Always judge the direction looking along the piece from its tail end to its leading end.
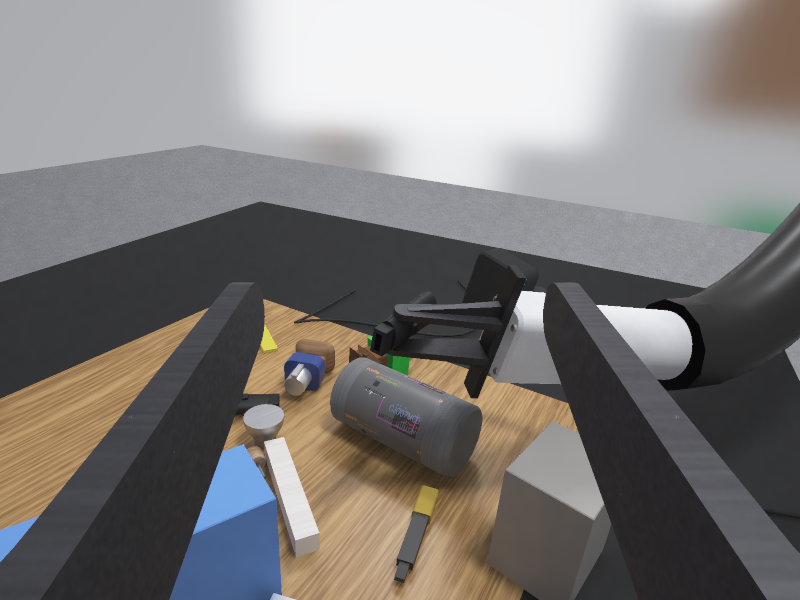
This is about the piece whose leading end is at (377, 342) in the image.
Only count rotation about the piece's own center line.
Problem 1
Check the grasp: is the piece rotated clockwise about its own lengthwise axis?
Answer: Yes
